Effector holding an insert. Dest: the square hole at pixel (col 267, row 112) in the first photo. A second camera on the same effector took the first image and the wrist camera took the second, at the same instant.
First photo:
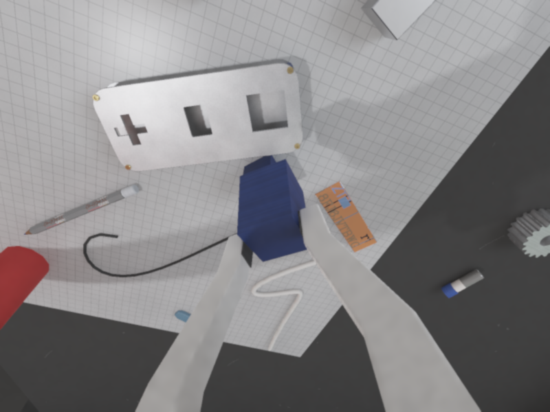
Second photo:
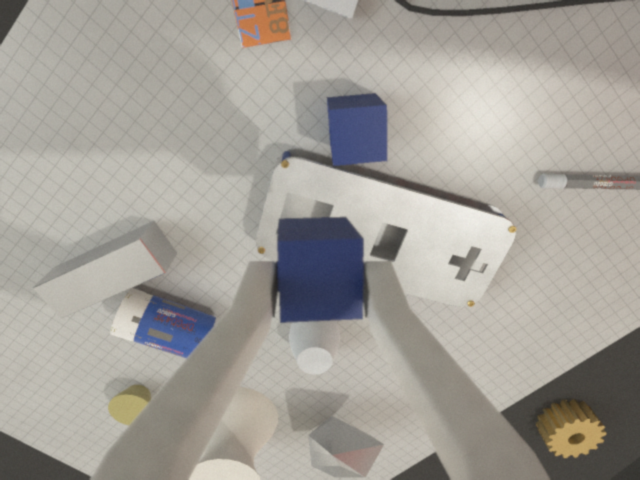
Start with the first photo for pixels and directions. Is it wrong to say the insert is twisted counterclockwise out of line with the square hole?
No
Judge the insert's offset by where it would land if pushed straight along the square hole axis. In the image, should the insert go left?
Yes
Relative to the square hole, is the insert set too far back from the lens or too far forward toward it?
Too far back from the lens, 19.9 mm.
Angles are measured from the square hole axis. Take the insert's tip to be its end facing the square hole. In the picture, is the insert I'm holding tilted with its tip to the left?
Yes
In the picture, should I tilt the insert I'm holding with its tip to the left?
No
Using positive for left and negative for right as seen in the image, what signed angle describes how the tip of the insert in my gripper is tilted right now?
3°
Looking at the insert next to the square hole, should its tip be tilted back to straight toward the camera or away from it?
Its tip should be tilted back away from the camera.
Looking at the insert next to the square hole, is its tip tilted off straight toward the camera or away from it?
Its tip is tilted off toward the camera.
